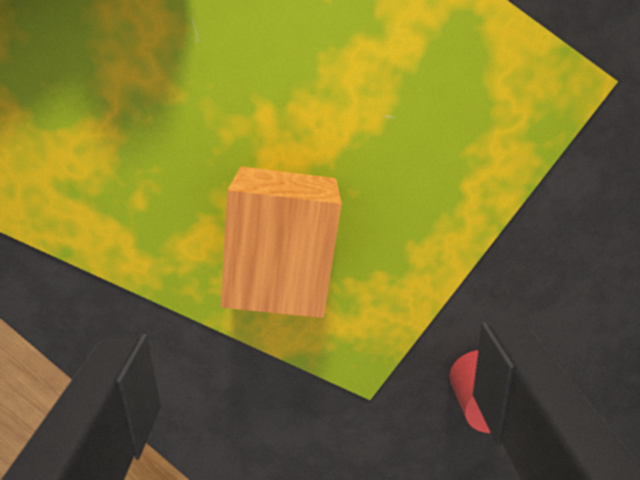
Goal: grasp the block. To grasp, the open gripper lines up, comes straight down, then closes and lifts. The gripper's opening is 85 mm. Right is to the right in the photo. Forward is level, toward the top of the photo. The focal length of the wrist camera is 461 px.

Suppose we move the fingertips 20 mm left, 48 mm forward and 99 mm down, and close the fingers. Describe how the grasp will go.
The fingers miss it, and close on air.

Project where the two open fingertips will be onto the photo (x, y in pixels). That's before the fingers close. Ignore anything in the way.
[162, 126] and [365, 121]
